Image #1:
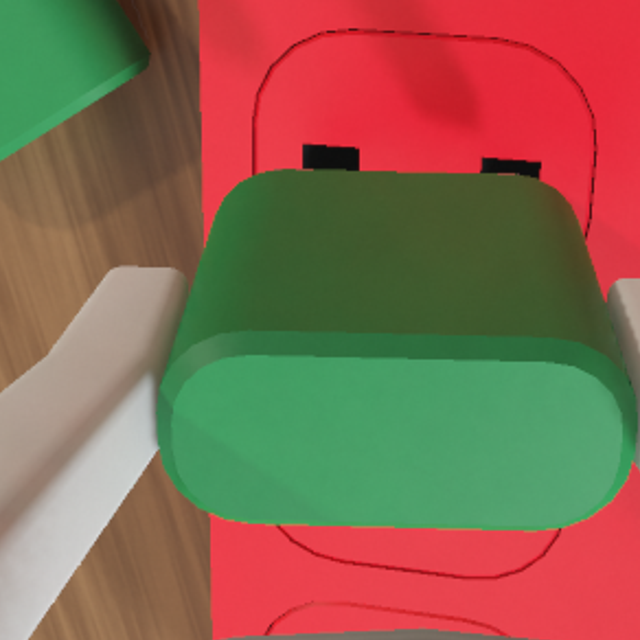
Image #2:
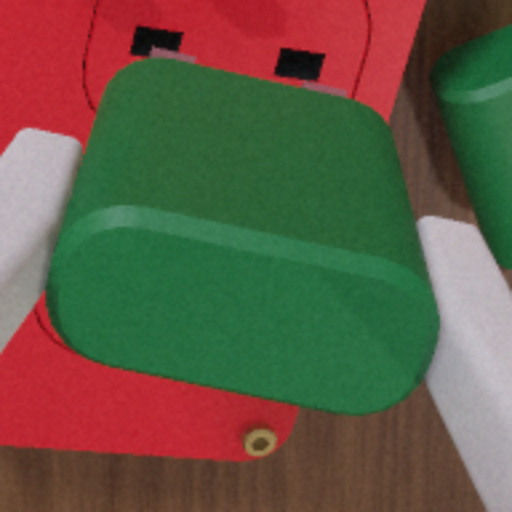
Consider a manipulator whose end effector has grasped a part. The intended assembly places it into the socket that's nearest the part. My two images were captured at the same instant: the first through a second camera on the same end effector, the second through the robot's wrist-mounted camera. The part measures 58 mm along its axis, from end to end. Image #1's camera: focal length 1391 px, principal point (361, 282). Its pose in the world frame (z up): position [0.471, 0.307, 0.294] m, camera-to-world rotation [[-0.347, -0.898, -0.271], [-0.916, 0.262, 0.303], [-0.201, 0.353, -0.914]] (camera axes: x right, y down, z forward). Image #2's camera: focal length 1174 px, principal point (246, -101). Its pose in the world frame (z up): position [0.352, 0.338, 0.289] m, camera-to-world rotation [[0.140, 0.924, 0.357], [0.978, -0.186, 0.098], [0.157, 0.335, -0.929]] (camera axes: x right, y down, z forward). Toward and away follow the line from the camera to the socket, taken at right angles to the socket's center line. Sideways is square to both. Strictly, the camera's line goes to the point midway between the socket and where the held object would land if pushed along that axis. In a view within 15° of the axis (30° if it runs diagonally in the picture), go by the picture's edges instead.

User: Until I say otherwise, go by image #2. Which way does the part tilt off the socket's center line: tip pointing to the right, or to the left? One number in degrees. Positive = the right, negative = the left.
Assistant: 7

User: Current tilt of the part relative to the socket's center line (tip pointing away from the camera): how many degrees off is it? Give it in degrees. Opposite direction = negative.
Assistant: 8

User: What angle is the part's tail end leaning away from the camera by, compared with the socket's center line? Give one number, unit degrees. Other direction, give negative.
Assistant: -8

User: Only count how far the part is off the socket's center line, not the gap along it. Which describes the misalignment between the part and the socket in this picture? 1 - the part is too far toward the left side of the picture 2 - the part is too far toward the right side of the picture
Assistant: 2

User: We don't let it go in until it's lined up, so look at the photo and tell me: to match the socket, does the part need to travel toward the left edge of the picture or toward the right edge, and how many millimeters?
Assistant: Toward the left edge, 1.2 mm

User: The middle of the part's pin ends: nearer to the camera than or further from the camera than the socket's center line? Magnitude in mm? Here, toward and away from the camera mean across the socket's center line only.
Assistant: further, 1.0 mm

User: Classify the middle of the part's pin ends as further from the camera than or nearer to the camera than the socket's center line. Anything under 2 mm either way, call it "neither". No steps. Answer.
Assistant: neither
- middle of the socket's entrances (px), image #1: (419, 171)
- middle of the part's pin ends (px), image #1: (396, 185)
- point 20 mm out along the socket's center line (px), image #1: (388, 223)
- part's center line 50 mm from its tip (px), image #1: (396, 394)
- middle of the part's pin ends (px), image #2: (246, 80)
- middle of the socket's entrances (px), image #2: (229, 54)
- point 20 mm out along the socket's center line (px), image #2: (250, 123)
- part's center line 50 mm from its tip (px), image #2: (243, 275)
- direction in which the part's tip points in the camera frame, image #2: [0.01, -0.25, 0.97]
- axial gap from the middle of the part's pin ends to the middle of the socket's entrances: 7.1 mm
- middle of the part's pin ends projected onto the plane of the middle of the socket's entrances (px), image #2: (238, 57)
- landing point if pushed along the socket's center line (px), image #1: (406, 168)

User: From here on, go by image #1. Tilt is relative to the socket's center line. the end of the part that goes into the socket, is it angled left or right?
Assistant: left

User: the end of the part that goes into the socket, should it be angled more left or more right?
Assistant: right
